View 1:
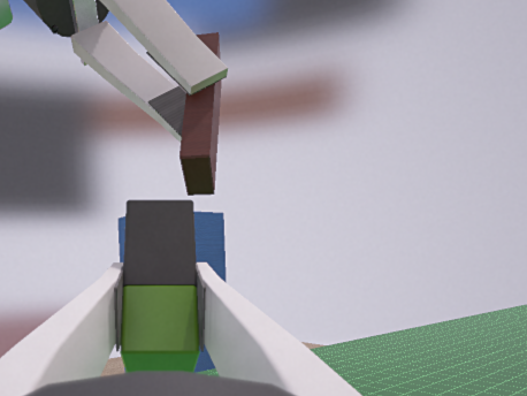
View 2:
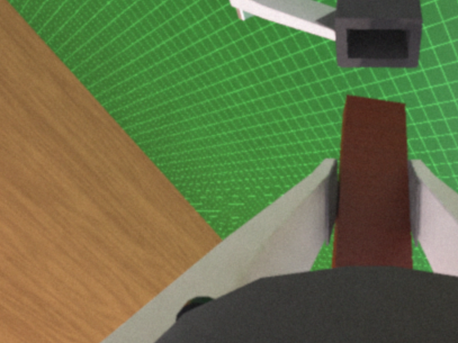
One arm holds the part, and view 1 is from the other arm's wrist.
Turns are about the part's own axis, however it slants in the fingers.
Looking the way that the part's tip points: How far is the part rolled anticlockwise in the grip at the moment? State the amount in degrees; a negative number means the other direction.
-11

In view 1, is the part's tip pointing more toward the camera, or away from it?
Toward

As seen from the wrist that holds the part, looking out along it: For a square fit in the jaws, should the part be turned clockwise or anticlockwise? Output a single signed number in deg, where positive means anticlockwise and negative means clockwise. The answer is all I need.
11

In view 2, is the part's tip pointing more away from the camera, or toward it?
Away

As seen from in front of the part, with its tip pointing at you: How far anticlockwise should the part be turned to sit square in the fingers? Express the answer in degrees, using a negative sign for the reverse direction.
-11

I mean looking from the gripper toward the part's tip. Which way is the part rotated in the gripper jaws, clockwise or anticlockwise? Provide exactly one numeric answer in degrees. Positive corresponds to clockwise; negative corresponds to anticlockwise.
11
